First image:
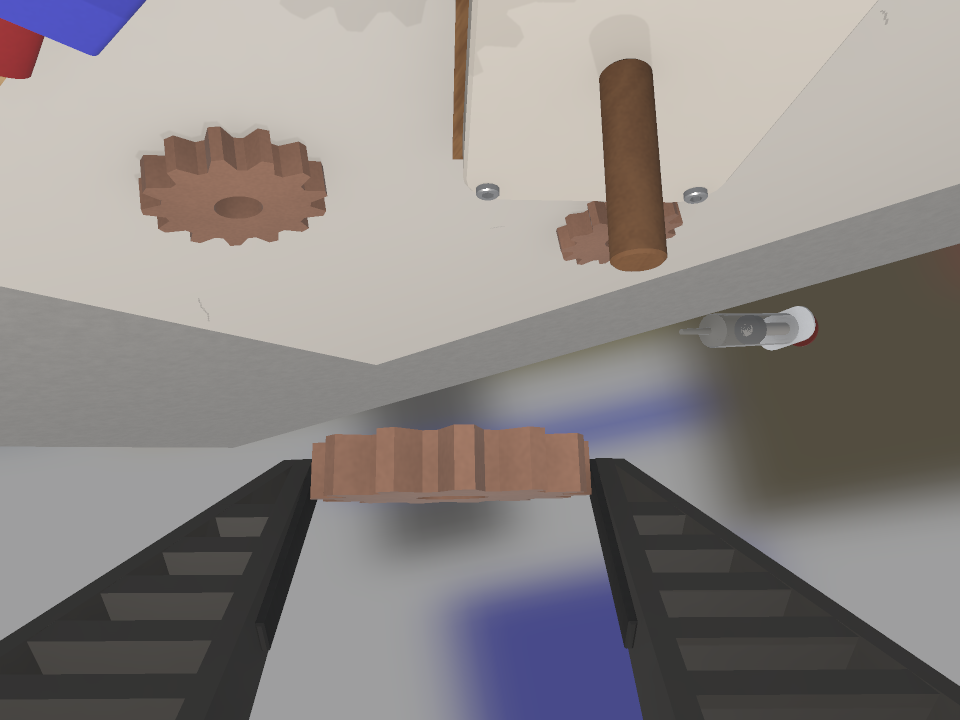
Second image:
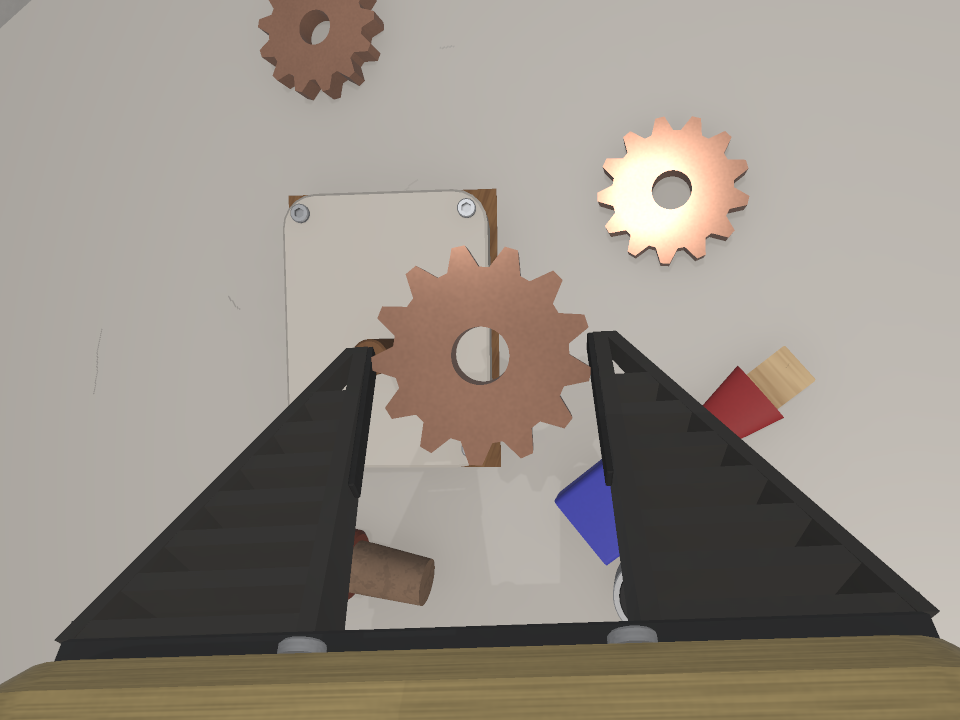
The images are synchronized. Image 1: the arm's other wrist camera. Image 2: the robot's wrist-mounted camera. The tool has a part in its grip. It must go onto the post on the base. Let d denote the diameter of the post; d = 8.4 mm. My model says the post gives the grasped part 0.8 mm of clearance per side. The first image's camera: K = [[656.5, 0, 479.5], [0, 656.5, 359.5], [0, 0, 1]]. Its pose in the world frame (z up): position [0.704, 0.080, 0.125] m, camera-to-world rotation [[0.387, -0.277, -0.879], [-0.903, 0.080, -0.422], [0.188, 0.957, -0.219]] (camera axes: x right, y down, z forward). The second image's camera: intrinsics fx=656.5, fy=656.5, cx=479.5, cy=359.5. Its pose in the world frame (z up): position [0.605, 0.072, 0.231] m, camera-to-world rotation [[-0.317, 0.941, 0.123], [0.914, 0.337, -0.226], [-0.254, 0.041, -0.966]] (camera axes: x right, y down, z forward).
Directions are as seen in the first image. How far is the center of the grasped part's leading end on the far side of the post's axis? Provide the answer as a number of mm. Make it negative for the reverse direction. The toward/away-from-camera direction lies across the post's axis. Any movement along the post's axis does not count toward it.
-3.3
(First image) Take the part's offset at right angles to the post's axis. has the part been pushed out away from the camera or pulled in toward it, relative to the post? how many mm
pulled in toward the camera, 3.3 mm
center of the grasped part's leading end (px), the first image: (451, 445)
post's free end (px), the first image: (638, 262)
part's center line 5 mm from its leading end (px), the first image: (452, 481)
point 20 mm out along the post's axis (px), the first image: (647, 394)
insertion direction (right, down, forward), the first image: [-0.01, -0.97, 0.23]
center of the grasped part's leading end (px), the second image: (483, 353)
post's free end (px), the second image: (368, 357)
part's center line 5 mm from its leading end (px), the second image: (481, 355)
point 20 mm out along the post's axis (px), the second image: (343, 361)
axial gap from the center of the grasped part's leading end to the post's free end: 26.9 mm
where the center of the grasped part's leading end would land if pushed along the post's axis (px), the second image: (492, 350)
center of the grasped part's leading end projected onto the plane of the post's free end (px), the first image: (452, 263)
